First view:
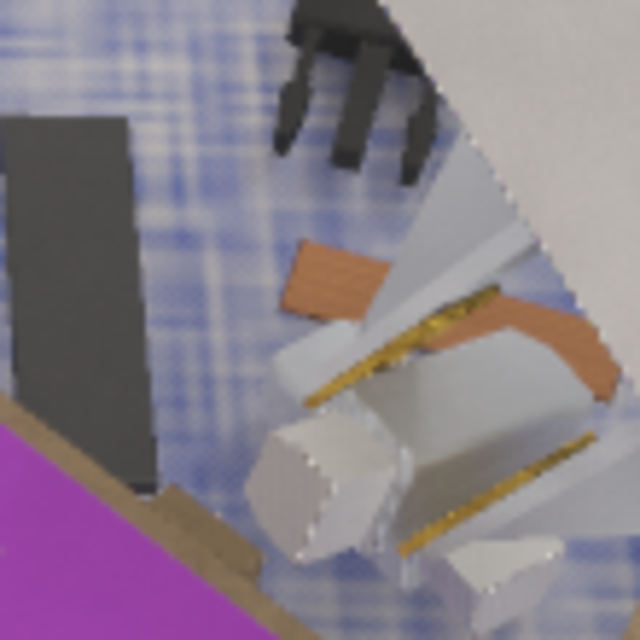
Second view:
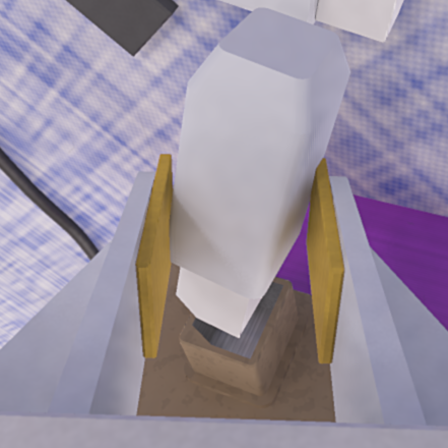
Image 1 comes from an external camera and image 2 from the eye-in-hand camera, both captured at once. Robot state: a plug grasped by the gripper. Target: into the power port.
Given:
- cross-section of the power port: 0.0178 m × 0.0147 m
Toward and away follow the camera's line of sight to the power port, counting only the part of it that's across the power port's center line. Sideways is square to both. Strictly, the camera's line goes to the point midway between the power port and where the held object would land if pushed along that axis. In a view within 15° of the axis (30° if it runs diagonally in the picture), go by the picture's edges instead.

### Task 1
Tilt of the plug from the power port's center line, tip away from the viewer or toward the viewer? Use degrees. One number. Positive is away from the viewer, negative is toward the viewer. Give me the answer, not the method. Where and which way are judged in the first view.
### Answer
-10
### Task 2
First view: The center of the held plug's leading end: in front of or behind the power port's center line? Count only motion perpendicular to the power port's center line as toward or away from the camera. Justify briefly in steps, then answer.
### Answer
The first view: tip at (284, 494), power port at (209, 556)
The second view: tip at (223, 289), power port at (235, 310)
Let g be the gap along the axis, d the offset away from the first view's camera, and s the offset downward in the first view
s ≈ 0.4 mm
In the first view it looks 14.1 mm out along the axis: 0.87 g - 0.49 d = 14.1
In the second view it looks 4.3 mm out along the axis: 0.52 g + 0.8 d - 0.32 s = 4.3
Solving: g = 14.1 mm, d = -3.7 mm
Final answer: In front
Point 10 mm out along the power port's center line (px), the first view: (254, 516)
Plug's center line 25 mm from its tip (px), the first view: (410, 451)
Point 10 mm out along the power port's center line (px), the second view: (227, 285)
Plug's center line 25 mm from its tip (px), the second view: (245, 194)
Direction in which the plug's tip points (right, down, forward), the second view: [-0.15, 0.74, 0.65]
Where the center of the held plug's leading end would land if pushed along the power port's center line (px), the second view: (236, 325)
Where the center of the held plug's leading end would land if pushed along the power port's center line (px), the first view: (220, 550)
